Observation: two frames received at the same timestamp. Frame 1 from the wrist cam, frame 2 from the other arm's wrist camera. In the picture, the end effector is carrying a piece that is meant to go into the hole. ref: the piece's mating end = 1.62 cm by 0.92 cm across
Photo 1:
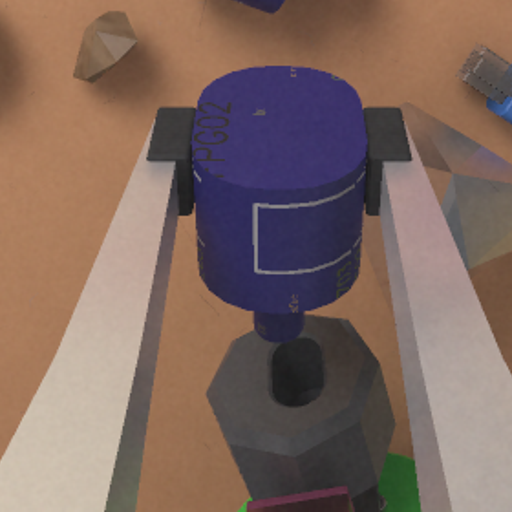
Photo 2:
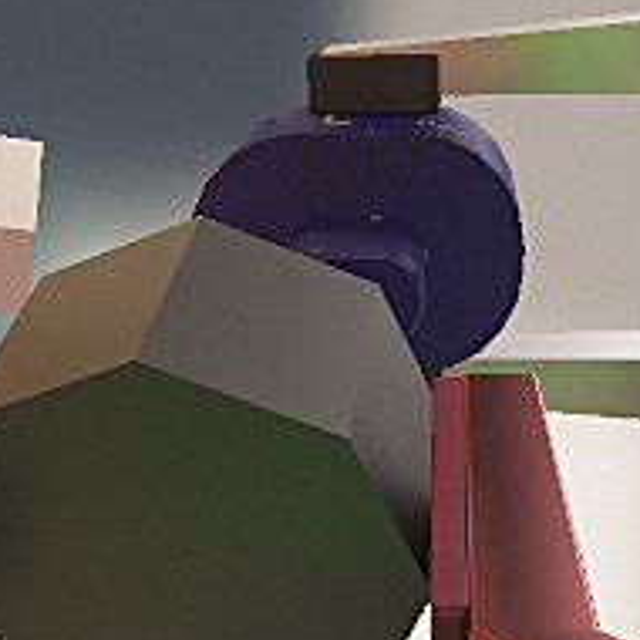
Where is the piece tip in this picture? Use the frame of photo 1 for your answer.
(279, 312)
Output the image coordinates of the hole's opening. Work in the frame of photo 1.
(296, 368)
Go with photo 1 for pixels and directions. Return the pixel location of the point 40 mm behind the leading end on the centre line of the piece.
(279, 129)
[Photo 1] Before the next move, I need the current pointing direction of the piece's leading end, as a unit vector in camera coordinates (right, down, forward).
[0.00, 0.88, 0.48]
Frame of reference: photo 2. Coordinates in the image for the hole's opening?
(229, 419)
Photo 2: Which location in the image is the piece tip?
(344, 302)
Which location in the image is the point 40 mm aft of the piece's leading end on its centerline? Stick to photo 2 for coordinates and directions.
(369, 215)
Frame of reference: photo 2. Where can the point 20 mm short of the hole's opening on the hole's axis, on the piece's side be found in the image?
(267, 302)
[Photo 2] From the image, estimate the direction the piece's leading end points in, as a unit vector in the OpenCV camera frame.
[-0.03, 0.39, -0.92]
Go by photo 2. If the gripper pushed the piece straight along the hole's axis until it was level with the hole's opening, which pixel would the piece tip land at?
(311, 439)
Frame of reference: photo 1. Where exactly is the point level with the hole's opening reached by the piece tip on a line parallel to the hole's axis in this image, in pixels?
(306, 394)
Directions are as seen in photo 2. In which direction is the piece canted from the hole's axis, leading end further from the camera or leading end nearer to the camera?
Nearer
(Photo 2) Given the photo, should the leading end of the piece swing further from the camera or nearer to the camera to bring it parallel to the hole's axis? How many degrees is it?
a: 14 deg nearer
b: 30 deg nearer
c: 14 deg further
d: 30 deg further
c
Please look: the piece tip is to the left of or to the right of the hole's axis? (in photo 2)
Right
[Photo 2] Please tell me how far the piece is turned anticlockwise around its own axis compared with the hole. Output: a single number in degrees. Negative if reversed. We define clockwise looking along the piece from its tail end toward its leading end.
-1
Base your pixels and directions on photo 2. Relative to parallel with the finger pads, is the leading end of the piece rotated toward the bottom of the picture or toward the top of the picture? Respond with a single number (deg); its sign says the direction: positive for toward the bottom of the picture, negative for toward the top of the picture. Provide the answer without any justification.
0
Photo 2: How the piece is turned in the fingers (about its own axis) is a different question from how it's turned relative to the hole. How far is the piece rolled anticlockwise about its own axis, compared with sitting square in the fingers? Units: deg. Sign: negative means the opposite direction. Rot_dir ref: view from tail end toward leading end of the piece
0
